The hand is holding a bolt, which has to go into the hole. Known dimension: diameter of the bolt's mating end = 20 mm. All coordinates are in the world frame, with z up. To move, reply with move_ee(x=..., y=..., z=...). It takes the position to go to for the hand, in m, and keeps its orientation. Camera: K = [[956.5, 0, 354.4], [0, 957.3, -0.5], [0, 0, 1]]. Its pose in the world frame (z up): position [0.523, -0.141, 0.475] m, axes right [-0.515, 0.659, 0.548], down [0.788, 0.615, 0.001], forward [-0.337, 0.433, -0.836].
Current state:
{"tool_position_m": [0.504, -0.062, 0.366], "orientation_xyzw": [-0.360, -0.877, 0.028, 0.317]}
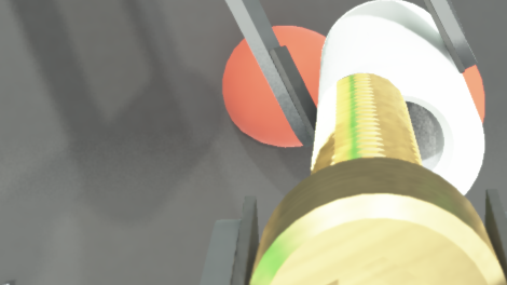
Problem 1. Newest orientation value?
[-0.360, -0.877, 0.028, 0.317]
